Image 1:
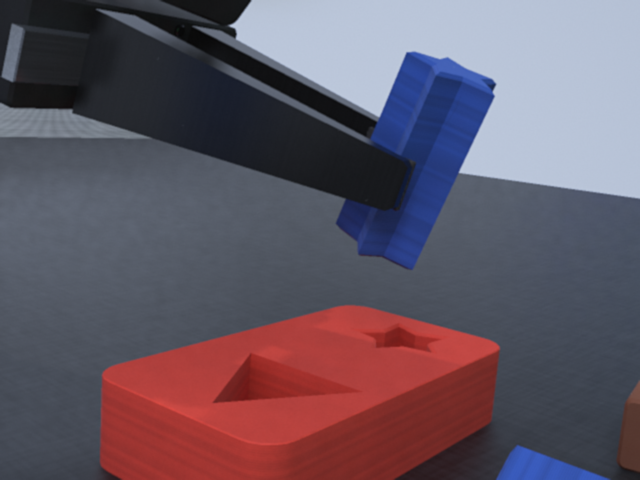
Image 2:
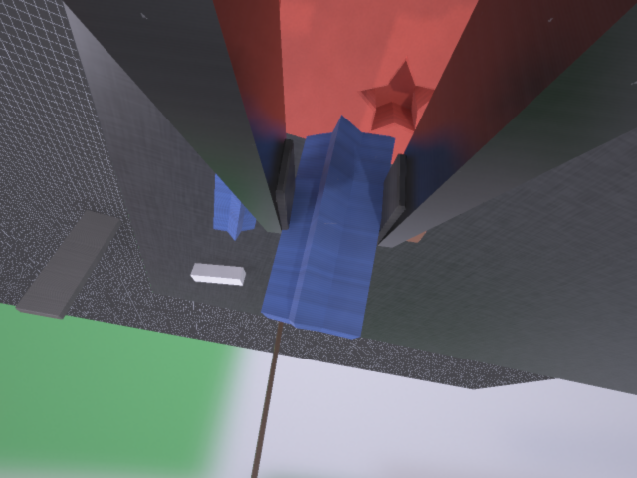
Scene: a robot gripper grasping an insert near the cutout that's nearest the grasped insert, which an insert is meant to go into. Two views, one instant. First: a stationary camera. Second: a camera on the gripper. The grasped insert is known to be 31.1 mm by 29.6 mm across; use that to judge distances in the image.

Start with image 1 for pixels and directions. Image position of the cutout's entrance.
(401, 337)

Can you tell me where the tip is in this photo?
(378, 246)

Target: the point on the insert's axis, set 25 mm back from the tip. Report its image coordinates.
(407, 181)

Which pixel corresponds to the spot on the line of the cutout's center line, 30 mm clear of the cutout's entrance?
(409, 257)

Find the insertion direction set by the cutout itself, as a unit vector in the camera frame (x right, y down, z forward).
[-0.07, 0.98, 0.18]

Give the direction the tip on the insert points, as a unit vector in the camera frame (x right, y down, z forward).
[-0.34, 0.84, 0.42]

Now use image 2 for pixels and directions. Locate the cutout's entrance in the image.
(398, 104)

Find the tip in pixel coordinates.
(351, 142)

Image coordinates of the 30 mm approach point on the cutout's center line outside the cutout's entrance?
(403, 147)

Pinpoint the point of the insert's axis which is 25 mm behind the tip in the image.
(337, 208)

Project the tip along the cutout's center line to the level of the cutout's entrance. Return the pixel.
(354, 90)

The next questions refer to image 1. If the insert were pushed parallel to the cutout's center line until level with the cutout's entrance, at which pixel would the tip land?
(369, 348)

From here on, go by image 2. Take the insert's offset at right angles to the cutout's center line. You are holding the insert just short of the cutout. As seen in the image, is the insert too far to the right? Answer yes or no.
No

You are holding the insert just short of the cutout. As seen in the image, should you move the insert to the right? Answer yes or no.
Yes

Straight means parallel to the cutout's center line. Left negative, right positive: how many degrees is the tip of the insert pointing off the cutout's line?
11°

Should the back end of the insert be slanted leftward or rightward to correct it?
It should be slanted rightward.

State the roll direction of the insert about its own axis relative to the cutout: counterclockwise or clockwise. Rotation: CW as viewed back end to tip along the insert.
counterclockwise

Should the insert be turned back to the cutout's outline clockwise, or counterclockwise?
clockwise

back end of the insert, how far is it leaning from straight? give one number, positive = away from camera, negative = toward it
+19°

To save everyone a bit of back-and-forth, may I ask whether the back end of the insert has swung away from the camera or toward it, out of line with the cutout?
Away

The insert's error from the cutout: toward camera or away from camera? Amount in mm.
Toward camera, 9.2 mm.

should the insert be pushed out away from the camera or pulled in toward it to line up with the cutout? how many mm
pushed out away from the camera, 9.2 mm

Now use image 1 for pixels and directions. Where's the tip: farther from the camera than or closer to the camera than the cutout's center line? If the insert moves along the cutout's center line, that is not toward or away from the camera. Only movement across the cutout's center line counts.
closer
